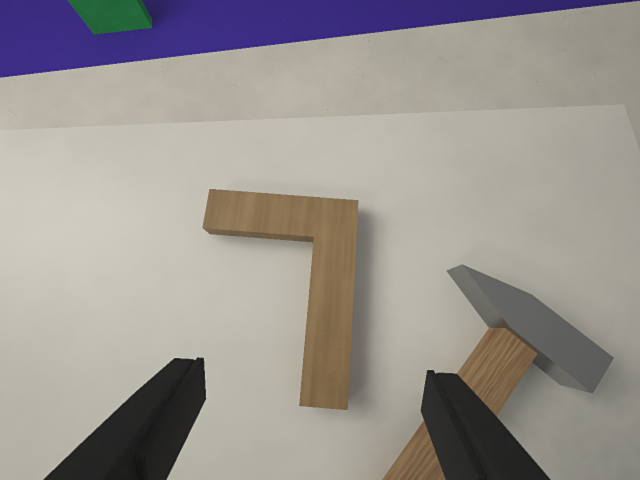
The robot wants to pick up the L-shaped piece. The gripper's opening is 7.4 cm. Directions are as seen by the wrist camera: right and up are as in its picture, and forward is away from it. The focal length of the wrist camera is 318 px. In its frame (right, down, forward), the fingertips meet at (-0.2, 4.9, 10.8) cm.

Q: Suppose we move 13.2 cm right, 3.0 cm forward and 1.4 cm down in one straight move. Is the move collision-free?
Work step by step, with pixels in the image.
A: Path of the gripper's tip: (314, 384) to (618, 383)
Height above the table: 9.4 cm to 6.2 cm
Nothing is in the way.
Answer: Yes

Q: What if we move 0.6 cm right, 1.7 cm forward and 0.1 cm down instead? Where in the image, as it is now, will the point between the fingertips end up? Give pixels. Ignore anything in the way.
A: (329, 367)

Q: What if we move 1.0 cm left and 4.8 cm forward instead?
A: (295, 339)

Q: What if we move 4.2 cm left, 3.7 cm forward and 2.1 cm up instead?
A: (223, 300)

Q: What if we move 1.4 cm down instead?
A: (314, 425)
